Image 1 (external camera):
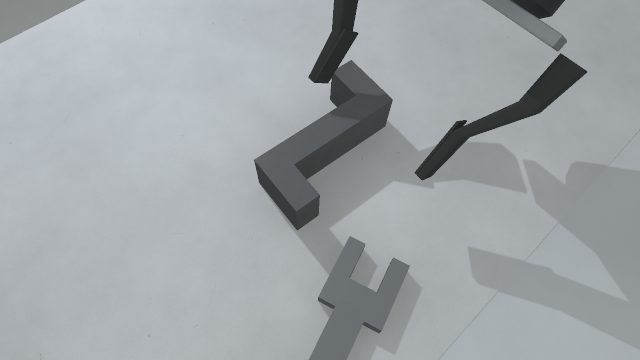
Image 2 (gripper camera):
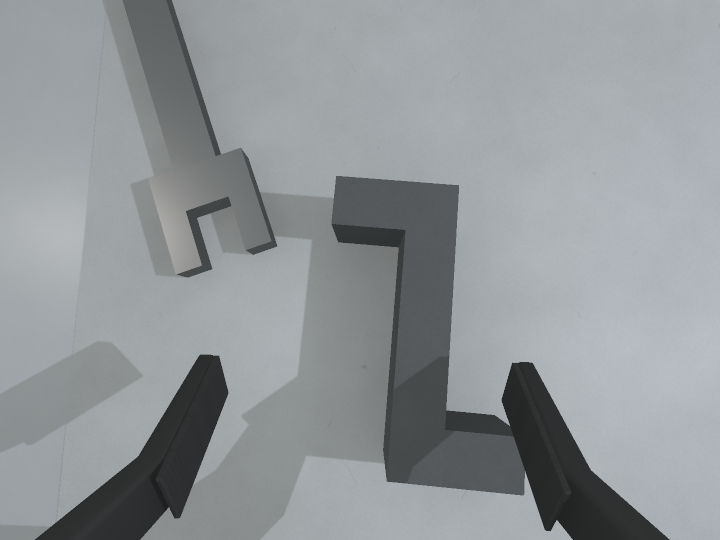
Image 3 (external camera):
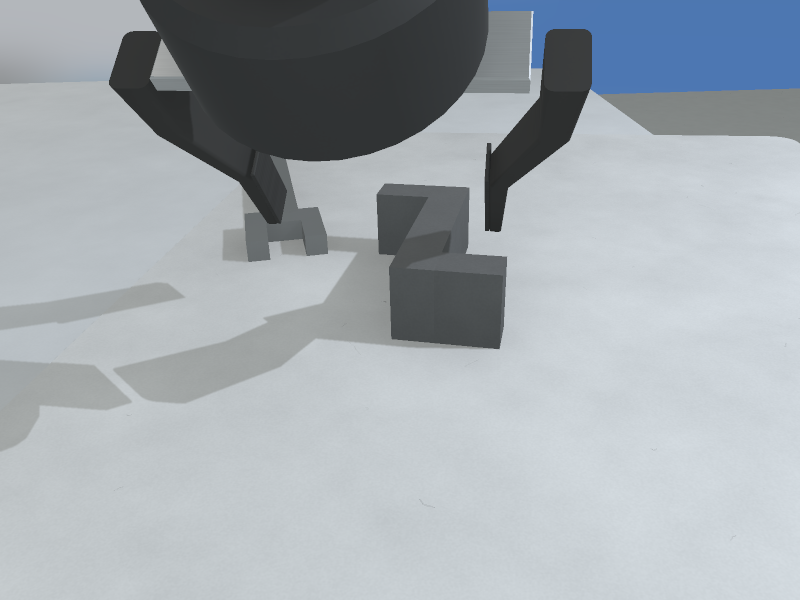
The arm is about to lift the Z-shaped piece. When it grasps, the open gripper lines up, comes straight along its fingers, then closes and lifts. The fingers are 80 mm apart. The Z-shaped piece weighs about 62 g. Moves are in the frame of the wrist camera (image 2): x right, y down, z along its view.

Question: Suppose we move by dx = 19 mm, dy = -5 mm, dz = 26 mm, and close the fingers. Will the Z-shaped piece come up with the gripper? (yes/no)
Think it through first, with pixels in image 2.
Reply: Open fingertips: (303, 339) and (533, 345)
Their height above the table: 14 mm
Way in: clear.
The fingers overlap it by 26 mm from their tips.
Width at the pads: 17 mm
Once gripped, the pads press on it head-on.
Weight: about 62 g
Center of mass: (418, 326)
The pads can hold that.
Answer: yes

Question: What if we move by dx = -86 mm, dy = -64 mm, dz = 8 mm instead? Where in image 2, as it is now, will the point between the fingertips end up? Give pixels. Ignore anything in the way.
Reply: (80, 160)

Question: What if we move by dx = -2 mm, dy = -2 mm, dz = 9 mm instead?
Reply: (356, 362)

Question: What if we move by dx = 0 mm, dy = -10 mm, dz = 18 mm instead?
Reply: (363, 332)

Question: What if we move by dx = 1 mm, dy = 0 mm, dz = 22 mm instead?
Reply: (366, 360)
